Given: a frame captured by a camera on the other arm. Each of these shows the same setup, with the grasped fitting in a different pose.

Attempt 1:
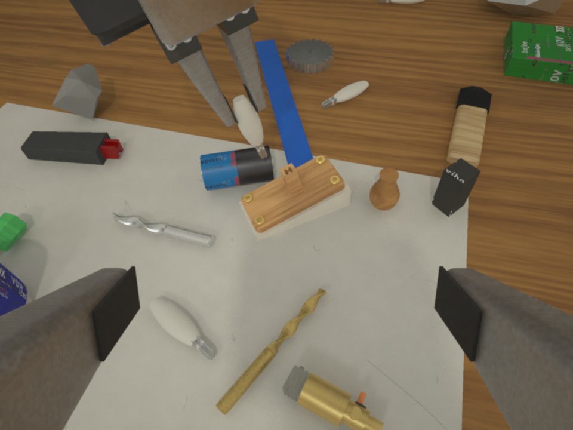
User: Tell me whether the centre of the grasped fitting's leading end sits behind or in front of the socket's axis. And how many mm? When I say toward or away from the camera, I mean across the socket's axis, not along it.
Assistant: 19.1 mm behind
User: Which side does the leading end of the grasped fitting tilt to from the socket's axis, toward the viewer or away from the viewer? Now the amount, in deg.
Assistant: 1° toward
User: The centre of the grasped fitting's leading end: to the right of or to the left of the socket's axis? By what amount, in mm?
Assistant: 11.4 mm left
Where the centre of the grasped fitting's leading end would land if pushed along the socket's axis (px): (264, 157)

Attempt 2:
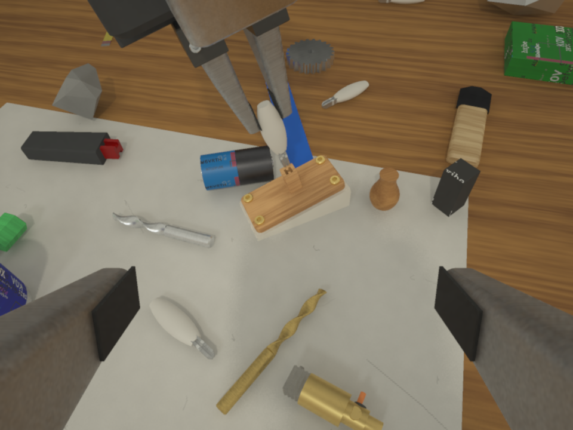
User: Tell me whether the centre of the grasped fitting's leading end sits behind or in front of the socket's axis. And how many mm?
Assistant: 0.0 mm
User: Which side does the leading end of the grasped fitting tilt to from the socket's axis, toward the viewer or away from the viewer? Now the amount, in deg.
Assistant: 0°
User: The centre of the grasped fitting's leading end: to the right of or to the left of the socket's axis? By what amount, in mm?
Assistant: 0.0 mm
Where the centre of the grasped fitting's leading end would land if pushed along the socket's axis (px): (288, 170)

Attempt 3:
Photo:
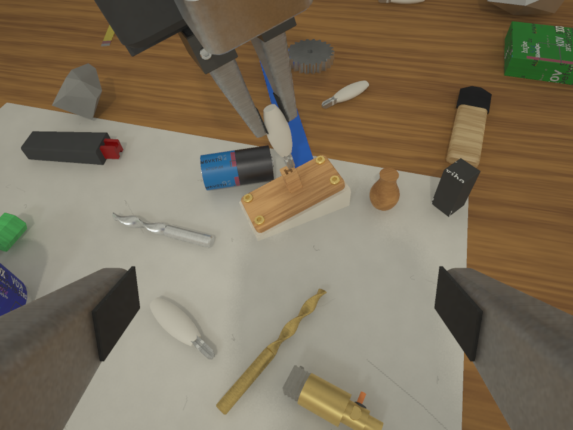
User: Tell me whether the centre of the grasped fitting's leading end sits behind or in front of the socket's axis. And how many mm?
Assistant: 0.5 mm behind
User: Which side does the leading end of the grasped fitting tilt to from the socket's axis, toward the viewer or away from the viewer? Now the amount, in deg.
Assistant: 0°
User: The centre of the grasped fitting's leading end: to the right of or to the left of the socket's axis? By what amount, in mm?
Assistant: 2.5 mm right
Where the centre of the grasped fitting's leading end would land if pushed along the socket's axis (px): (291, 168)

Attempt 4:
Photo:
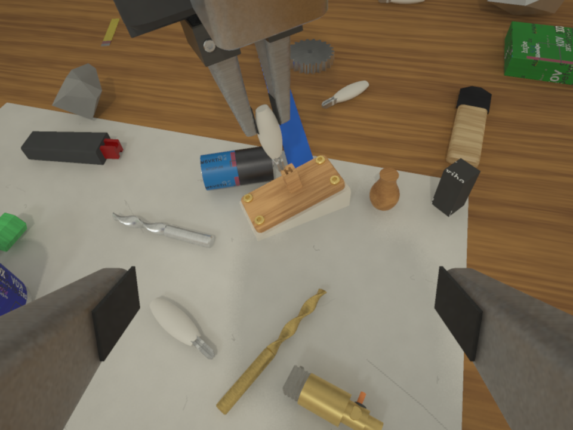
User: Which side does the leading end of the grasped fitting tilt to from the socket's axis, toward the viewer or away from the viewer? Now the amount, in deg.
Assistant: 0°
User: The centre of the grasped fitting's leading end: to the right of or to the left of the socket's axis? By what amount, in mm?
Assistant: 4.3 mm left
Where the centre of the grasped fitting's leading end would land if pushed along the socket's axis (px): (282, 173)

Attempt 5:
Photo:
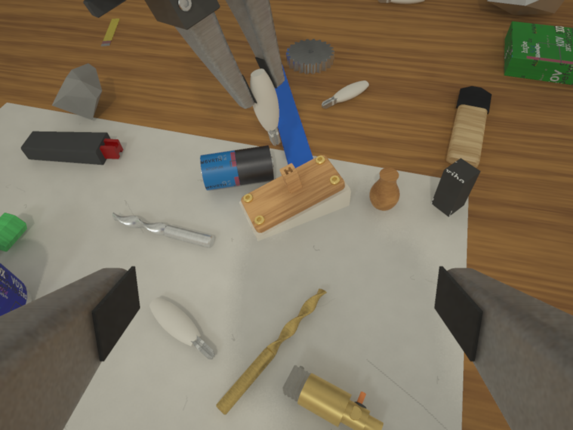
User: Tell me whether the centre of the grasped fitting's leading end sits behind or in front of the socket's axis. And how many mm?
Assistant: 0.9 mm behind
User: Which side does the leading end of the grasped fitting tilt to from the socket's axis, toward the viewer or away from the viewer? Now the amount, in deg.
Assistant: 2° away
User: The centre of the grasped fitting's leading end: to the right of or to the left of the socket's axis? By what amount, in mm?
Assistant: 1.2 mm left
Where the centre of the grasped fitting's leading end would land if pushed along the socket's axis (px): (286, 170)

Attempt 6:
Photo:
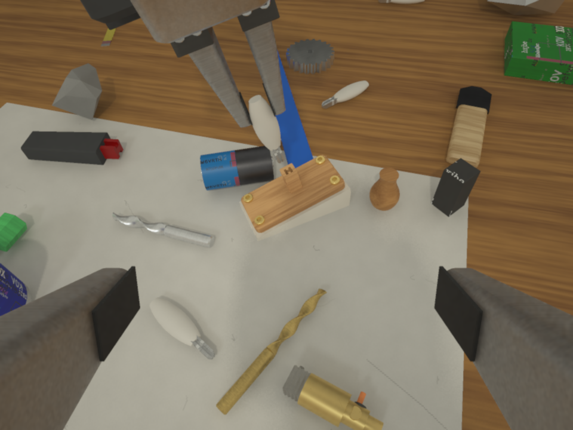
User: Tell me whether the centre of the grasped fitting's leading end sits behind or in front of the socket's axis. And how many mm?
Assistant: 0.3 mm in front
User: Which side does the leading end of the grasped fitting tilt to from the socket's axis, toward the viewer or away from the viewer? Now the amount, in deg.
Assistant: 0°
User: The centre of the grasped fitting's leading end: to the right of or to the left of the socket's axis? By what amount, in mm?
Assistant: 2.2 mm left
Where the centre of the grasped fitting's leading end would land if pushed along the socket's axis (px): (285, 172)

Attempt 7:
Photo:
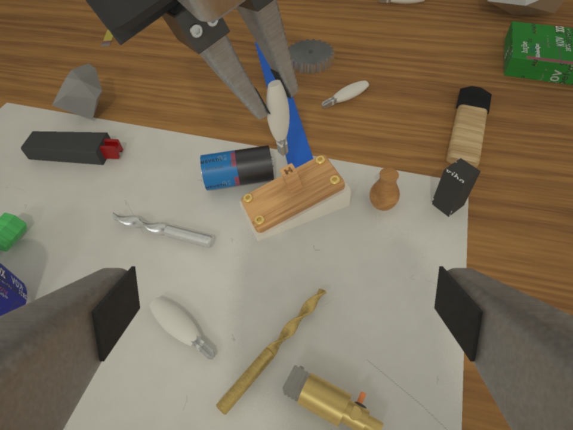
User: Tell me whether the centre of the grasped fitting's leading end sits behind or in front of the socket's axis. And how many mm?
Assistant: 1.3 mm behind
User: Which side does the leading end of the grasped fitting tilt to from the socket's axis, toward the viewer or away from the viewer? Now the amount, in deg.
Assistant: 1° toward
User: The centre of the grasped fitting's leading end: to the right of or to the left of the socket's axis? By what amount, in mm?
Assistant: 0.6 mm right
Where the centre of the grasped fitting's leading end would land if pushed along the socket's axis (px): (288, 169)

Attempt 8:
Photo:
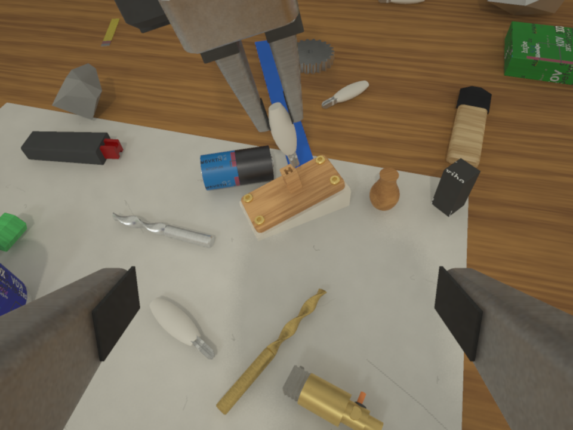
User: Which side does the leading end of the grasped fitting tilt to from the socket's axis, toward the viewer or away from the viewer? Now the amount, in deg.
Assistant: 0°
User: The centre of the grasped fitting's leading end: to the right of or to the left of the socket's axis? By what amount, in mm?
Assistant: 5.5 mm right
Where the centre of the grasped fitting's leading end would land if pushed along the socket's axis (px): (296, 167)
